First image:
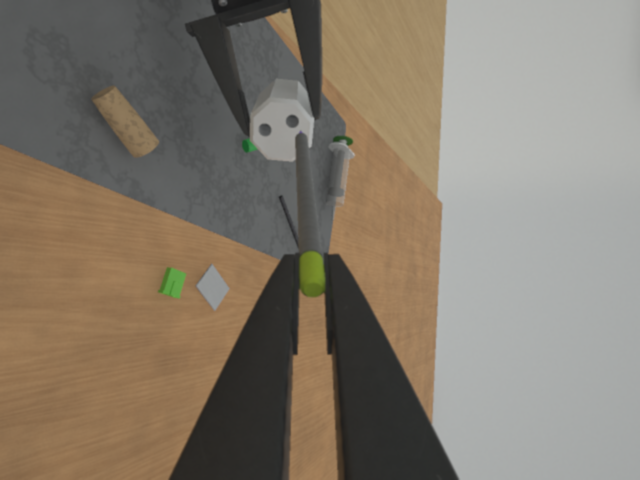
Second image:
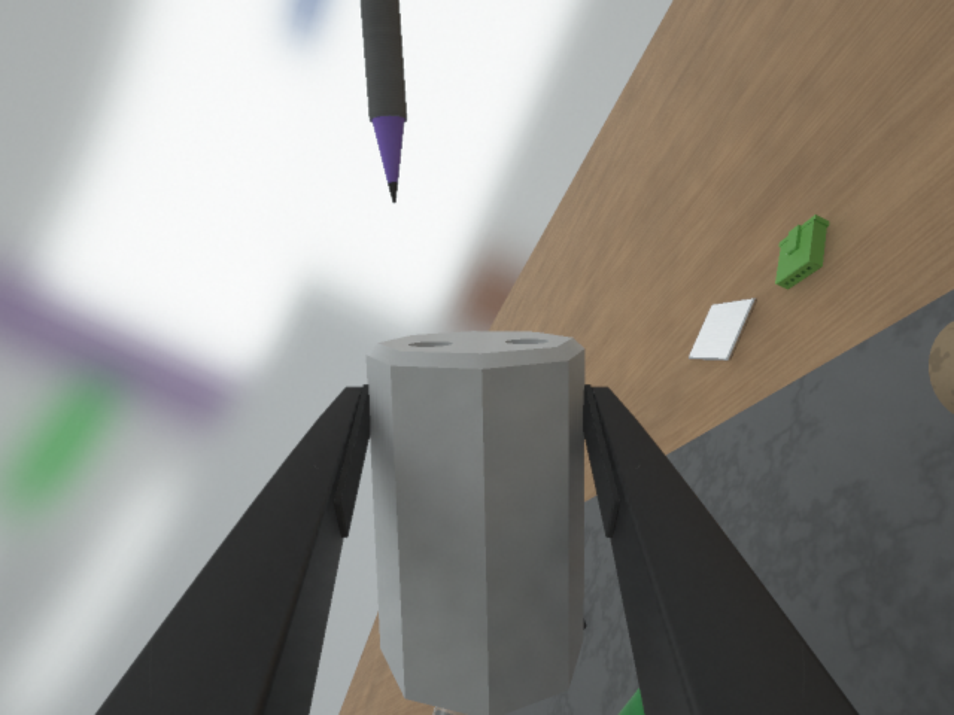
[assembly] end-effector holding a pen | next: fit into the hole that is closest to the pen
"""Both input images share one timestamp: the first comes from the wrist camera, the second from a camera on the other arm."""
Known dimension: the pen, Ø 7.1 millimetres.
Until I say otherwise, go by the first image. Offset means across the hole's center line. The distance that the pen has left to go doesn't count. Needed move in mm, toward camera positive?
-2 mm
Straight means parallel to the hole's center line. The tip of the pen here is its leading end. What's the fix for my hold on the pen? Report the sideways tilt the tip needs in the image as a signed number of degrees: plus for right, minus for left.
2°
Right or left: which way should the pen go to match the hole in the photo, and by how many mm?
Left, 5 mm
